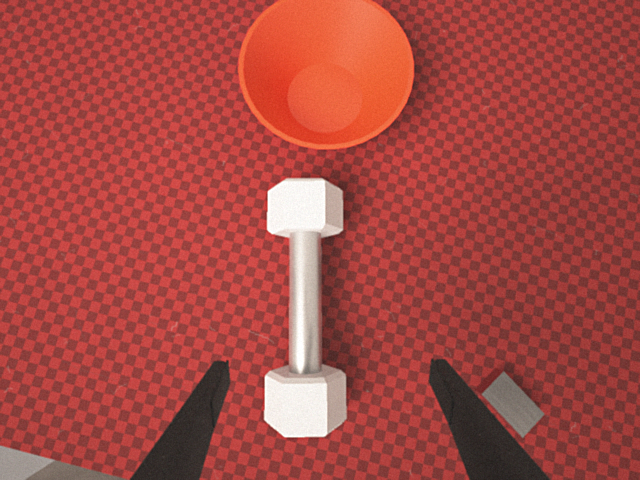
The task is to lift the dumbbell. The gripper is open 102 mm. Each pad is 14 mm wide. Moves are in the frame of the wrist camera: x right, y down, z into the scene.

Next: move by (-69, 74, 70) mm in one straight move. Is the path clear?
No.

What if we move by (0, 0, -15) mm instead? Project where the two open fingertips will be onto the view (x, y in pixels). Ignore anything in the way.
(221, 383) and (439, 381)

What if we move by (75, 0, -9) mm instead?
(381, 378) and (590, 376)

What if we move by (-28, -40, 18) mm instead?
(187, 287) and (369, 286)

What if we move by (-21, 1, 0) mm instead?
(189, 373) and (389, 371)
